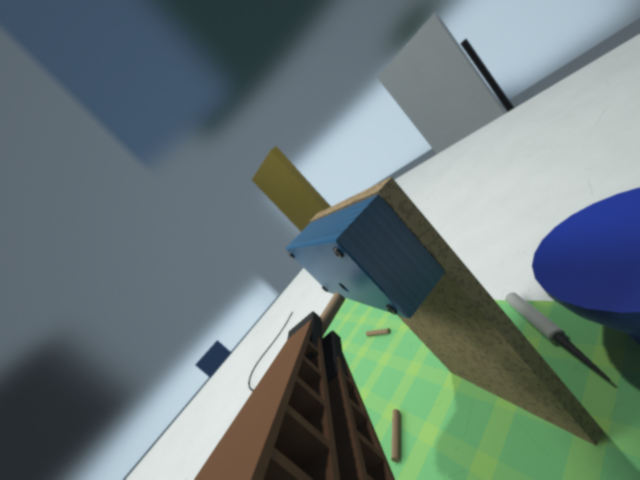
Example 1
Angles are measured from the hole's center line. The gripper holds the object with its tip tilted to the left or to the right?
The tip is tilted to the left.
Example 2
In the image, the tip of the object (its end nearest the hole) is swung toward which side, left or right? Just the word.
left
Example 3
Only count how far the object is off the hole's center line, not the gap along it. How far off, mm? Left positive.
-1.4 mm
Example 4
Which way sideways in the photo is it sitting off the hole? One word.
right
